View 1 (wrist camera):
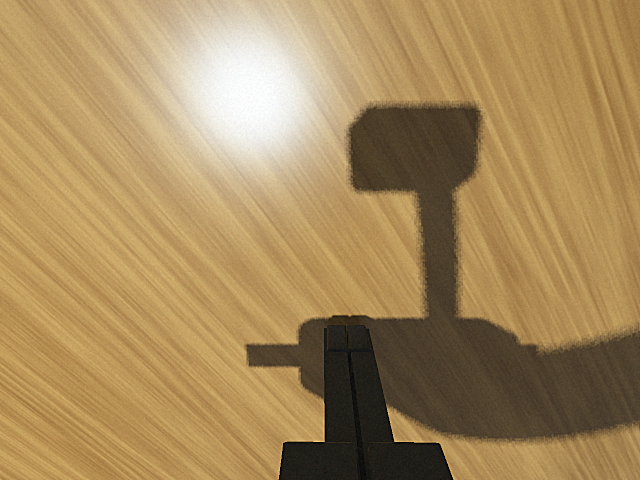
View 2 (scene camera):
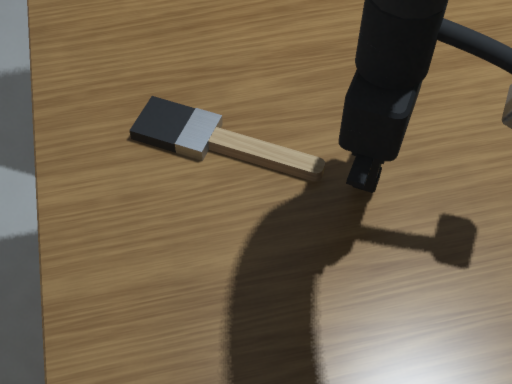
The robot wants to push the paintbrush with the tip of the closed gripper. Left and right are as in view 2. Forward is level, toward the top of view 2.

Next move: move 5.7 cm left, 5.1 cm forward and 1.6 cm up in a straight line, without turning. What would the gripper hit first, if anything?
Nothing
